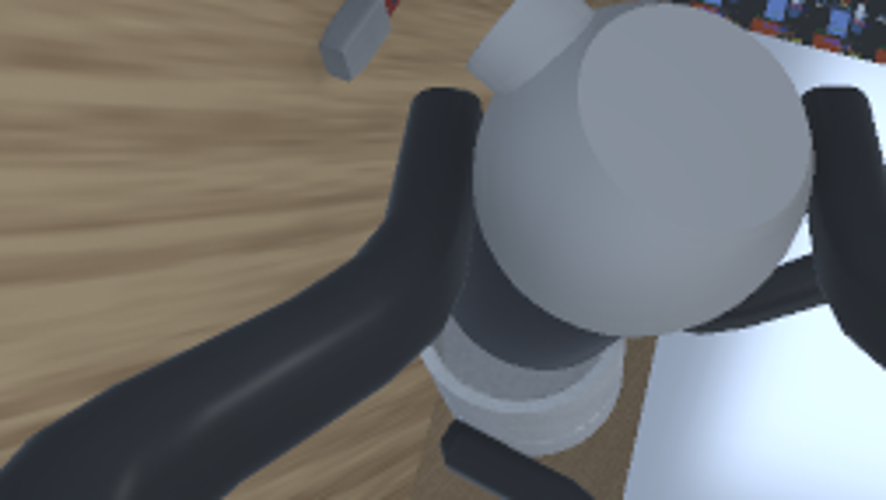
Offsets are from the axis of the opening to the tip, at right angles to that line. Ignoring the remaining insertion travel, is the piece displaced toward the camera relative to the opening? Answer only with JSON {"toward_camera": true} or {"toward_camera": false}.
{"toward_camera": true}

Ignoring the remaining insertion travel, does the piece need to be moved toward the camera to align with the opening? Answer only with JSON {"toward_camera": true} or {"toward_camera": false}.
{"toward_camera": false}

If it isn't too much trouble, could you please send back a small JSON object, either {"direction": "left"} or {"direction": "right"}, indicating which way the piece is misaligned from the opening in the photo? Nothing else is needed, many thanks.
{"direction": "right"}

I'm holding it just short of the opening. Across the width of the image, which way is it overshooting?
To the right.

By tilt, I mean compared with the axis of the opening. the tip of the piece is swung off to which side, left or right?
left

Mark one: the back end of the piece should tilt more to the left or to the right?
left
